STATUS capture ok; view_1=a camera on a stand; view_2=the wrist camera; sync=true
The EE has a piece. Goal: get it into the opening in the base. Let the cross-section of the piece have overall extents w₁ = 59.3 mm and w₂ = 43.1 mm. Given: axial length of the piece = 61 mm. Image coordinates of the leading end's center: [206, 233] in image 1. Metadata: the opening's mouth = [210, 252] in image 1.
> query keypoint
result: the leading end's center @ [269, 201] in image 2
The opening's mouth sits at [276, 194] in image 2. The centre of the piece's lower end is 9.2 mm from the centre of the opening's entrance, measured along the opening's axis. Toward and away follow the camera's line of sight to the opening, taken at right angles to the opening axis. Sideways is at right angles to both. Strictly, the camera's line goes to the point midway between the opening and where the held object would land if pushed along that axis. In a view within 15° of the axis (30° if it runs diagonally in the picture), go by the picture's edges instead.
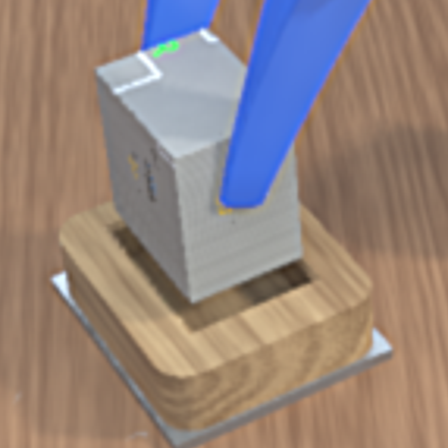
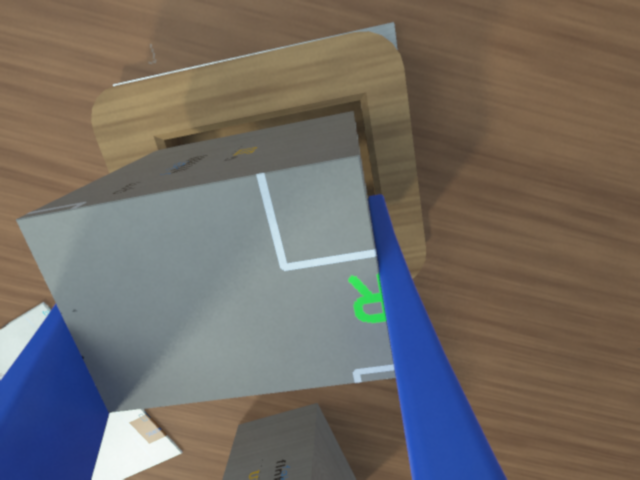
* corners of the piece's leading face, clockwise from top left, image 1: [114, 210], [221, 168], [302, 257], [191, 303]
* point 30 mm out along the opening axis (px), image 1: [202, 185]
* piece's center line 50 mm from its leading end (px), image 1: [194, 117]
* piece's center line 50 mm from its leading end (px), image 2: [230, 275]
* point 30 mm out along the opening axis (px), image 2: [259, 226]
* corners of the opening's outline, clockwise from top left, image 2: [161, 140], [360, 100], [383, 244], [204, 273]
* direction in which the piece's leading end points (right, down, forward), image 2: [0.05, -0.38, 0.92]
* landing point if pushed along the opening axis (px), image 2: [274, 192]
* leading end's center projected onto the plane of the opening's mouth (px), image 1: [209, 253]
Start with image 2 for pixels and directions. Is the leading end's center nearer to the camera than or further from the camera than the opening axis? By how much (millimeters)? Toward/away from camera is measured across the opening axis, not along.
nearer, 0.2 mm
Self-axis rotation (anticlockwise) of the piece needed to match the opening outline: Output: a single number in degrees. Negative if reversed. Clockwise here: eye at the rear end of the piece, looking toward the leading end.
0.0
